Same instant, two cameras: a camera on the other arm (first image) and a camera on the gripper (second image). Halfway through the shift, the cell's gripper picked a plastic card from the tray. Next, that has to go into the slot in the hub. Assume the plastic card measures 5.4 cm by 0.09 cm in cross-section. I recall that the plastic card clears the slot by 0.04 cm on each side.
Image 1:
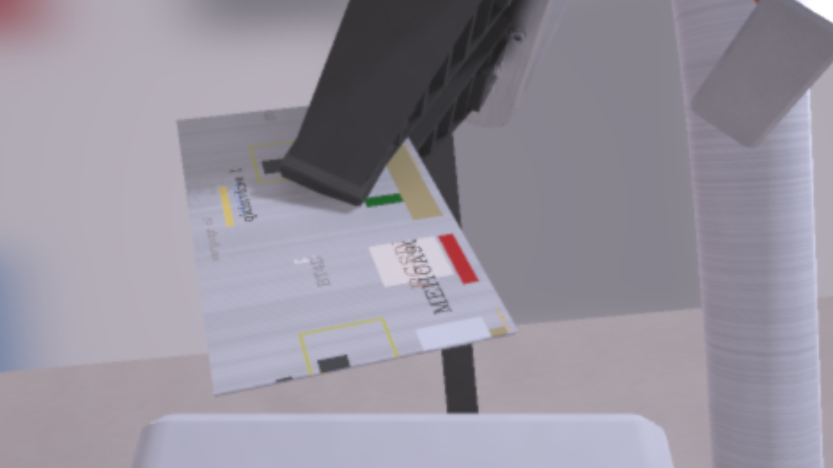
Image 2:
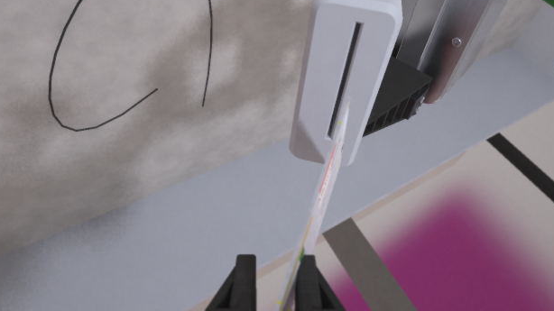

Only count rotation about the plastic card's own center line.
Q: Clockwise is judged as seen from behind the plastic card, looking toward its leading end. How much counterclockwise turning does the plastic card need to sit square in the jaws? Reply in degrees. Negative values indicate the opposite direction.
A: -5
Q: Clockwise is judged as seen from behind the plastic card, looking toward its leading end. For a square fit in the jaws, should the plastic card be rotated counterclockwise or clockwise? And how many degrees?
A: Clockwise, 5 degrees
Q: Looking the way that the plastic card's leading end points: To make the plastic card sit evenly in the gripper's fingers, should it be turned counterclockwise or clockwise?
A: Clockwise
